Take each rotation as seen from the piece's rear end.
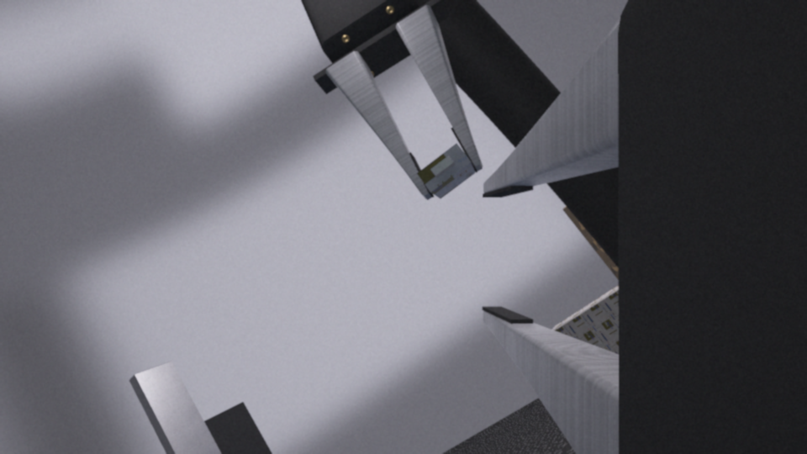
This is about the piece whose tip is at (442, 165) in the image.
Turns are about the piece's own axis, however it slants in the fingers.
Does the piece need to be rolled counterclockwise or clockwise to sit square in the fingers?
counterclockwise
